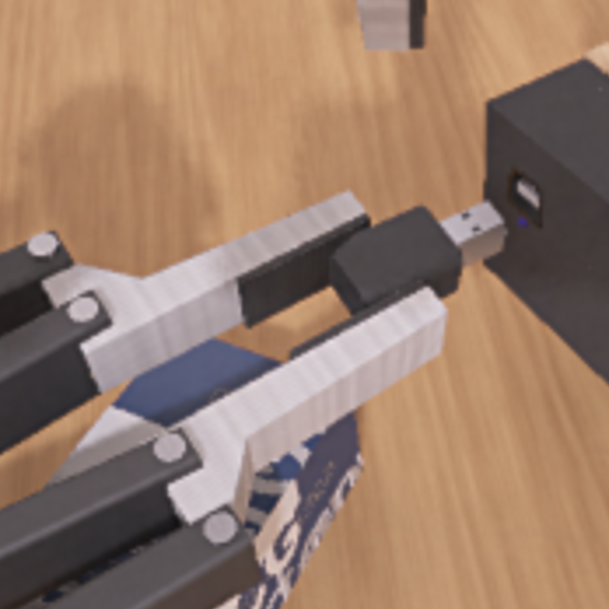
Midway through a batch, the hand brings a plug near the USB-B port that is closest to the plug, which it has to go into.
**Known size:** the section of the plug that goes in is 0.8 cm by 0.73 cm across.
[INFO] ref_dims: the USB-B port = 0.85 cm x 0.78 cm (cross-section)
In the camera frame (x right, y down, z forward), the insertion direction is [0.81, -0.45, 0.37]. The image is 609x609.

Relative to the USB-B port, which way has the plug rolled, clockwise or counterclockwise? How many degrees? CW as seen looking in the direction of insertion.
Hard to tell from this view: somewhere between 17.0° clockwise and 22.0° counterclockwise. I'd look again from closer, or from another side.
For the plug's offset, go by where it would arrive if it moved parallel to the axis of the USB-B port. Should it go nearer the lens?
Yes
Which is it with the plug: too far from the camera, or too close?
Too far from the camera, 5 mm.
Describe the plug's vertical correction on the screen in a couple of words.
Move it up
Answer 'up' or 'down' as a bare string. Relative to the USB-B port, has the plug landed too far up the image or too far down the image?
down
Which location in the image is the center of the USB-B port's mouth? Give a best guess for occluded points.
(524, 196)
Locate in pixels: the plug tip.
(493, 223)
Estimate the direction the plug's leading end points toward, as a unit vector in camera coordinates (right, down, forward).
[0.82, -0.42, 0.38]
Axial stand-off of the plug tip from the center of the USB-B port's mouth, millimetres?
6 mm
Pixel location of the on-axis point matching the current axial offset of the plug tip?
(498, 209)
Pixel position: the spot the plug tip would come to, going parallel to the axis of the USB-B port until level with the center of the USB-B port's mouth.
(518, 210)
